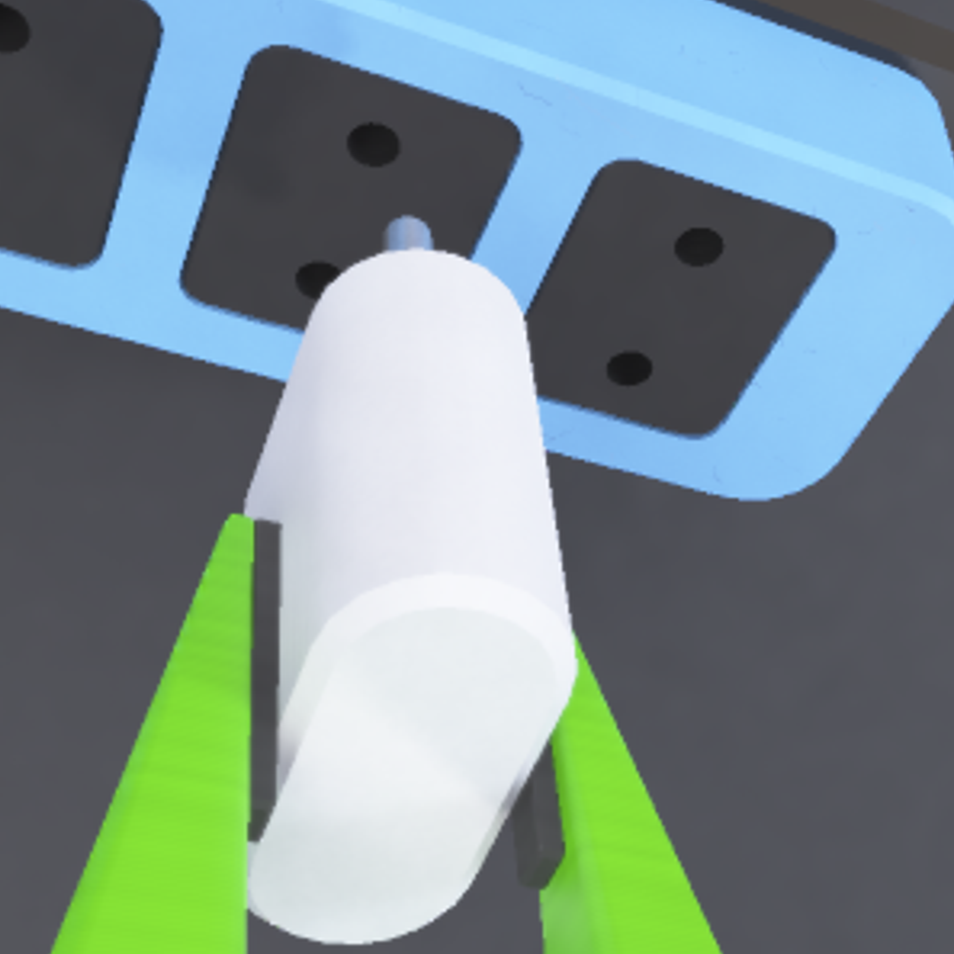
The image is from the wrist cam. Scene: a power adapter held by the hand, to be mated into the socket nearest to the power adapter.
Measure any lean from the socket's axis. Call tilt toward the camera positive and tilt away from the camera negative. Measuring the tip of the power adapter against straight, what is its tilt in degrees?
-8°

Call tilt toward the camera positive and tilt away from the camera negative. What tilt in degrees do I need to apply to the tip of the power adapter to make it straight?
+8°

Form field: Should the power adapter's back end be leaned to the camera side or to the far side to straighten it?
The back end should be leaned 8° to the far side.

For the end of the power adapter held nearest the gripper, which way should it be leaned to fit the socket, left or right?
left

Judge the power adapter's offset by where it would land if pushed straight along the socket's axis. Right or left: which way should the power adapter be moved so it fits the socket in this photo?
left

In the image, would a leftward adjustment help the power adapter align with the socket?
Yes

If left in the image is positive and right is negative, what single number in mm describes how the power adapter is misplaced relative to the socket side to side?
-3.6 mm

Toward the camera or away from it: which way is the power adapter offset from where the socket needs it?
Toward
